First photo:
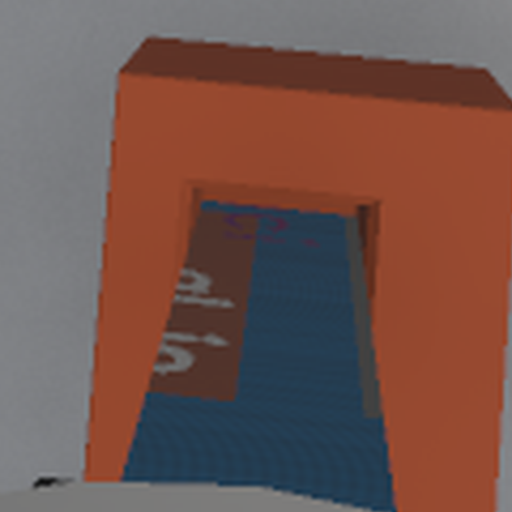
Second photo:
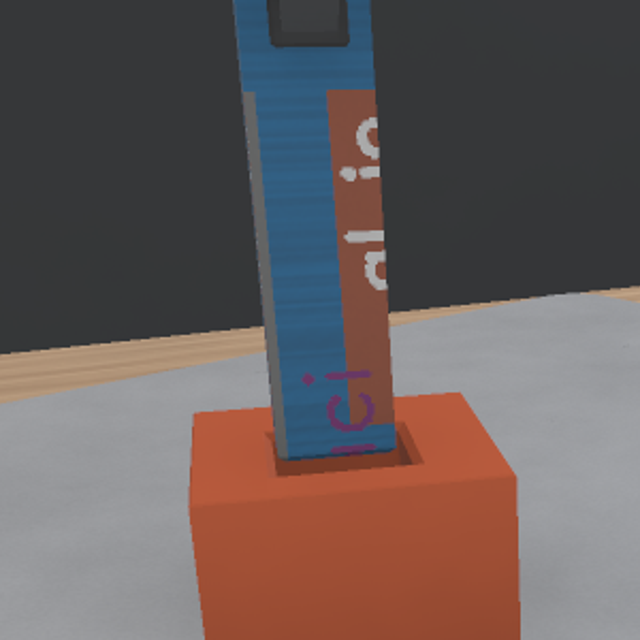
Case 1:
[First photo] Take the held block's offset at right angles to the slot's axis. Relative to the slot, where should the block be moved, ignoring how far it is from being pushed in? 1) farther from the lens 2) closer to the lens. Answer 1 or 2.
1
